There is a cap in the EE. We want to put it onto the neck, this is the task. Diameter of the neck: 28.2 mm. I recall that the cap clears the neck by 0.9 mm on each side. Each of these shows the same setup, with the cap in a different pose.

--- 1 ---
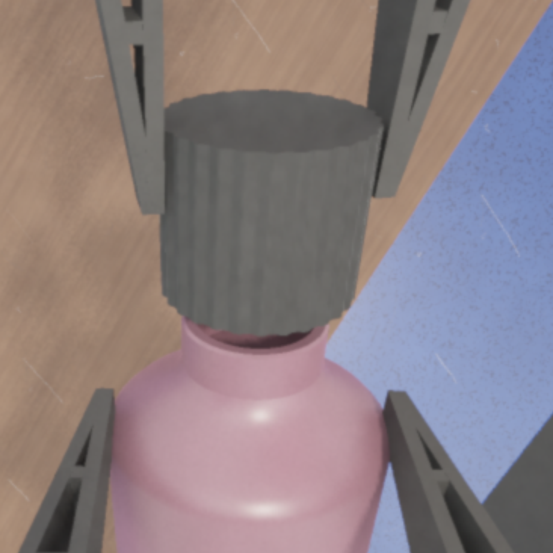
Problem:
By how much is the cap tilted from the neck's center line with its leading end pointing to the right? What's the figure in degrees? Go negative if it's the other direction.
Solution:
0.0
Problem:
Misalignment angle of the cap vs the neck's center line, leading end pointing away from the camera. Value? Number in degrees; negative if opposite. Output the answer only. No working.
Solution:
0.0
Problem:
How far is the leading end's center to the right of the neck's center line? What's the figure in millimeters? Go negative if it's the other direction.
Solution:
0
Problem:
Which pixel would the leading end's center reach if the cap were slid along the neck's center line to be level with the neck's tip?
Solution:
(255, 316)

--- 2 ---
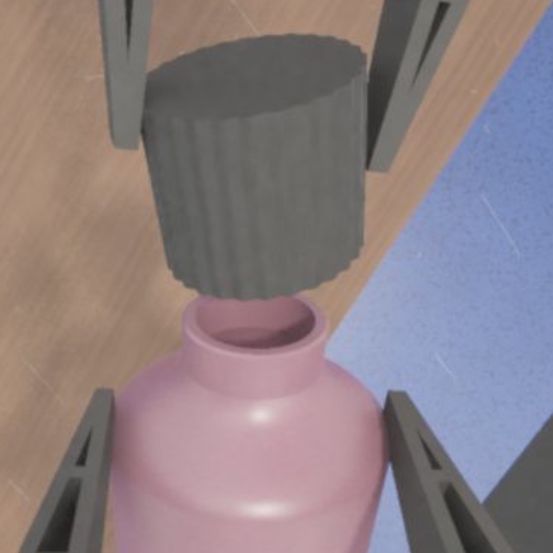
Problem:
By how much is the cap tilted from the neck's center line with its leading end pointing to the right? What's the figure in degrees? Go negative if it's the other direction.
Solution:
8.4
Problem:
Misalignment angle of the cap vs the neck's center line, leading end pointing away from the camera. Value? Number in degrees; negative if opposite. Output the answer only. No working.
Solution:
6.0
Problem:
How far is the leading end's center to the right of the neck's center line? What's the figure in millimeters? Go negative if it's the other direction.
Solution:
1
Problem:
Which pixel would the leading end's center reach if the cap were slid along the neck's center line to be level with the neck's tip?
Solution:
(258, 310)

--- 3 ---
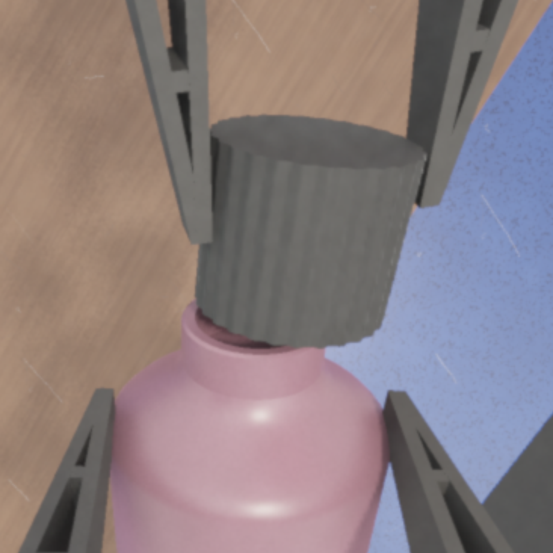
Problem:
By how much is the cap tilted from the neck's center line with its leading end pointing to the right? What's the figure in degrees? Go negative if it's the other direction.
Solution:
-3.7
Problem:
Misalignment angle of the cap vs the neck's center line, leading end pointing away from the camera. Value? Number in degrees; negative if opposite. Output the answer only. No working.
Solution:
-4.2
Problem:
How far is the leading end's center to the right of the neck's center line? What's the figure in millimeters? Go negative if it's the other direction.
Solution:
6
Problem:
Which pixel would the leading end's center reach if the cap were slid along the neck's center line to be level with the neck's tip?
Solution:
(287, 315)
